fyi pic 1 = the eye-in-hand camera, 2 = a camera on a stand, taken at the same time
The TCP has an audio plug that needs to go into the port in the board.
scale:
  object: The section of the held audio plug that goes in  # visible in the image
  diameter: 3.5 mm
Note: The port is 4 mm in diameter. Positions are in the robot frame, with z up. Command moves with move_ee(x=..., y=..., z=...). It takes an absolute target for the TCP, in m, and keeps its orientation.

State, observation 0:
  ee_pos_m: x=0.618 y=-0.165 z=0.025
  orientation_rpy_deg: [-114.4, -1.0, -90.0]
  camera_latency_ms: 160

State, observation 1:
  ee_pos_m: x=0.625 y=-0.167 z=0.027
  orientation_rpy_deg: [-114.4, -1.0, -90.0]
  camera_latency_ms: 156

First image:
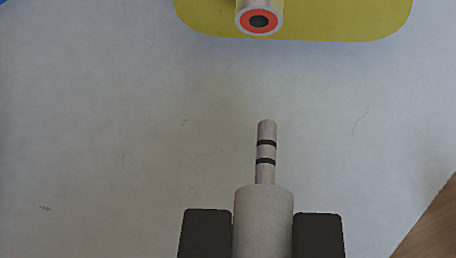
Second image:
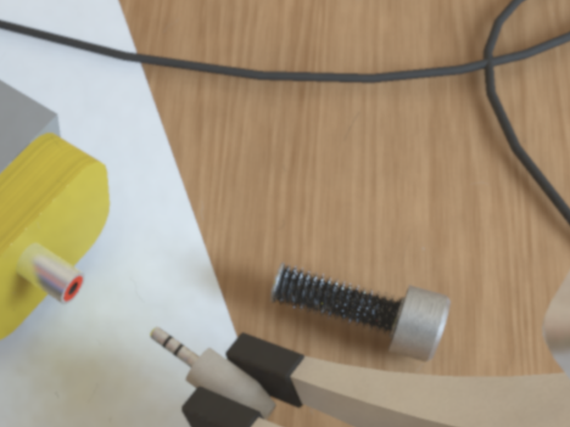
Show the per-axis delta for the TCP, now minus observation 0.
x=0.007 y=-0.002 z=0.002
